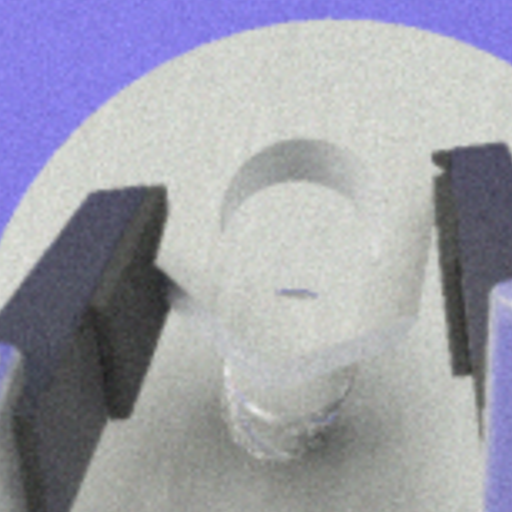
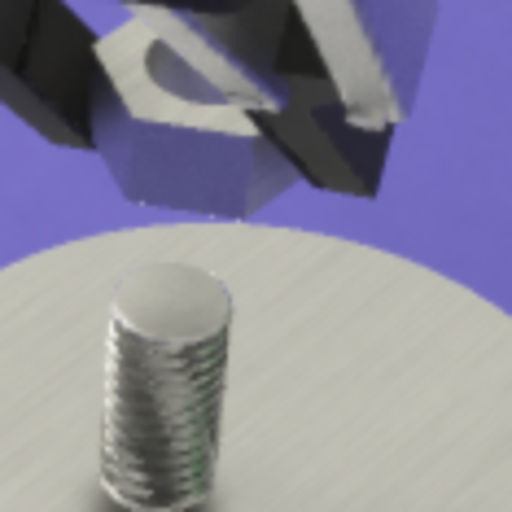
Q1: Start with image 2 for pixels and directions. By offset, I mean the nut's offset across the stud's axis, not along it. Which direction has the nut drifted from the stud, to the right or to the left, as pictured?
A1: It has drifted to the right.
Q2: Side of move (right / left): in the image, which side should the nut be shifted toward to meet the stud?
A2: Left
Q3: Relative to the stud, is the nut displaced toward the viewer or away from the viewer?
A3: Away from the viewer
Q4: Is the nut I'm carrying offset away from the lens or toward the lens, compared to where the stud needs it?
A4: It's offset away from the lens.
